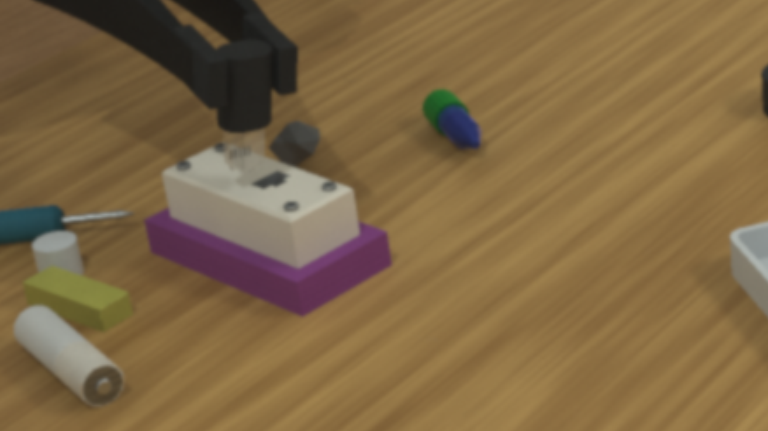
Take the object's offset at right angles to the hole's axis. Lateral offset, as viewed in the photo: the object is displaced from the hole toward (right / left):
Left

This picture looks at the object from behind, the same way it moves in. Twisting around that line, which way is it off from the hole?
Clockwise.

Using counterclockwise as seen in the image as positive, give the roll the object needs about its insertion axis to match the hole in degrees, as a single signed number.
16

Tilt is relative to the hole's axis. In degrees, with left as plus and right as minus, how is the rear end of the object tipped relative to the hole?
-9°

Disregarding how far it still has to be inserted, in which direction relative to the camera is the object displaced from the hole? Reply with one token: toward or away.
toward

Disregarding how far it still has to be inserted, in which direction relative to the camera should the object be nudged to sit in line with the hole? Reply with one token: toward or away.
away

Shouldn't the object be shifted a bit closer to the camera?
No

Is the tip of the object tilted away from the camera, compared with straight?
Yes

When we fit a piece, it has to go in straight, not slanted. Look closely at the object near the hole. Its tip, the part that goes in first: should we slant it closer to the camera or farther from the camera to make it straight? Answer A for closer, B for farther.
A

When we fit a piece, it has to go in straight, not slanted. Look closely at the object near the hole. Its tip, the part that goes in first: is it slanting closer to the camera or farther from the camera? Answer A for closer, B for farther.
B
